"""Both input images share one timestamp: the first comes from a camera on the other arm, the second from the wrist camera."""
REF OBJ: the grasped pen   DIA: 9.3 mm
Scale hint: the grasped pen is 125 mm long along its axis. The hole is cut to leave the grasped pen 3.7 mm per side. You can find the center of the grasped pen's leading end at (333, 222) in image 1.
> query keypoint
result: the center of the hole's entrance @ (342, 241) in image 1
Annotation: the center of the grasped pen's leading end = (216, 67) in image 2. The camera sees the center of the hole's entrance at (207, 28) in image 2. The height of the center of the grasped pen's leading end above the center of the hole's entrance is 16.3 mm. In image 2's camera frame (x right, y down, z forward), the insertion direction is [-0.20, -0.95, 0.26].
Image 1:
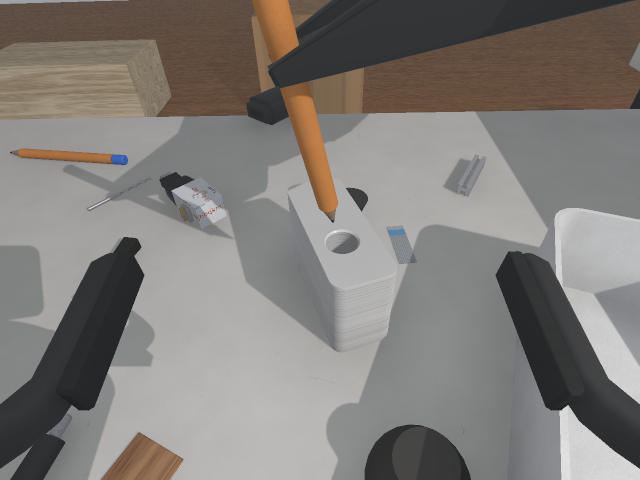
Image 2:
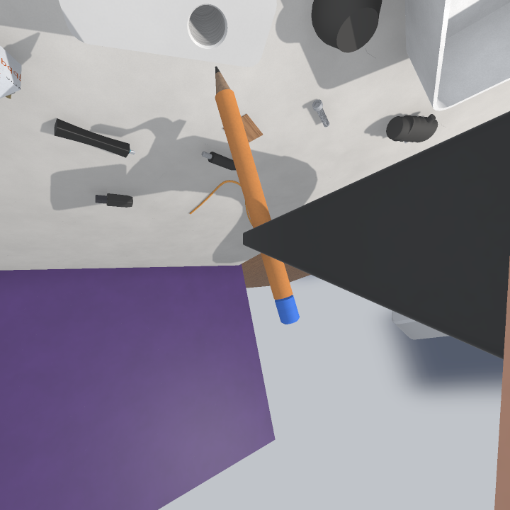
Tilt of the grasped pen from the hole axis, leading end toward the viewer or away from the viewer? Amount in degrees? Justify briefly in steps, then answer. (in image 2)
If it were straight, the grasped pen would be seen about 38° from end-on
It's seen about 55° from end-on
Its rear end leans 55 - 38 = 17° away from the viewer, so its leading end points toward the viewer
So: Toward, 17°
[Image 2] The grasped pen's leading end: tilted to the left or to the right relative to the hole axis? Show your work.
Leading end at (216, 67)
50 mm back along its center line: (246, 169)
If it were straight, that would be at (235, 157)
The difference has a component of 9.0 px to the right
At about 2.24 px/mm, that's 9.0 / 2.24 = 4.0 mm
Its rear end leans asin(4.0 / 50) = 5° that way, so its leading end points to the left
So: Left
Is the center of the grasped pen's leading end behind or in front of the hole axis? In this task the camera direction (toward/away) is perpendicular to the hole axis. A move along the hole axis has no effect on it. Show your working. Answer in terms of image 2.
Image 2: leading end at (216, 67), hole at (207, 28)
Image 1: leading end at (333, 222), hole at (342, 241)
Let g be the gap along the axis, d the offset away from image 2's camera, and s the offset to the right in image 2
s ≈ 0.1 mm
In image 2 it looks 13.9 mm out along the axis: 0.55 g + 0.84 d = 13.9
In image 1 it looks 9.2 mm out along the axis: 0.73 g - 0.45 d - 0.51 s = 9.2
Solving: g = 16.3 mm, d = 5.9 mm
So: Behind
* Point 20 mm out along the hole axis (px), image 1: (342, 210)
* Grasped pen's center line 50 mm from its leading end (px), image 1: (311, 144)
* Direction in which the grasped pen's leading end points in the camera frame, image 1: [0.19, 0.54, 0.82]
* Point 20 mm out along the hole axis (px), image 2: (214, 60)
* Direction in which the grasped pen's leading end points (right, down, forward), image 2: [-0.28, -0.96, -0.02]
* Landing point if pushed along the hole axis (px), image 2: (210, 41)
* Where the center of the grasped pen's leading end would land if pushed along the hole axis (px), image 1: (333, 246)
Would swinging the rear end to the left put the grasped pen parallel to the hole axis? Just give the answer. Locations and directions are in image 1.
No
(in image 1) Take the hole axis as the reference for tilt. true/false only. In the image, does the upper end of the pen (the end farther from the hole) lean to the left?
true
